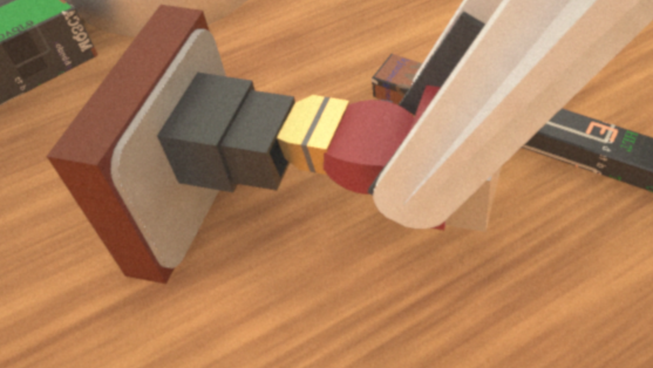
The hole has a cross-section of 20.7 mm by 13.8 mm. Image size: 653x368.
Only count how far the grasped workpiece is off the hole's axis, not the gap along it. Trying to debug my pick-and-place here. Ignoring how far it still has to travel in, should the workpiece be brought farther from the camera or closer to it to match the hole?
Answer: Farther
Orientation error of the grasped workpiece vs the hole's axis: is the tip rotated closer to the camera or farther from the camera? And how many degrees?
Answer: Farther, 1 degree
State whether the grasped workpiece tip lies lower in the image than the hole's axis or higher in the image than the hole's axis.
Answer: Higher
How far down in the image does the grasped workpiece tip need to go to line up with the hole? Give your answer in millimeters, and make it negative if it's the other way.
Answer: 3
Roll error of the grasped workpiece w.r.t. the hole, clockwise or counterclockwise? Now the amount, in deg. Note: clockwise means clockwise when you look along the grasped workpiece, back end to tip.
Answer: Clockwise, 2 degrees
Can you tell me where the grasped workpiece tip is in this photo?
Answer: (289, 132)
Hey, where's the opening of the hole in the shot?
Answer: (285, 143)
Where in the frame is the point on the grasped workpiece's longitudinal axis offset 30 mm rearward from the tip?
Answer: (388, 149)
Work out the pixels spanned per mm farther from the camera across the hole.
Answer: 1.2
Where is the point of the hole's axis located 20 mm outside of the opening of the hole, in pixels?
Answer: (350, 153)
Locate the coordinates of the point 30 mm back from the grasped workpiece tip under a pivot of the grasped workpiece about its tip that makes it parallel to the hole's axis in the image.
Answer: (388, 148)
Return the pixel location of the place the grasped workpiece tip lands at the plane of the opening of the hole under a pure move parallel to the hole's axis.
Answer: (282, 131)
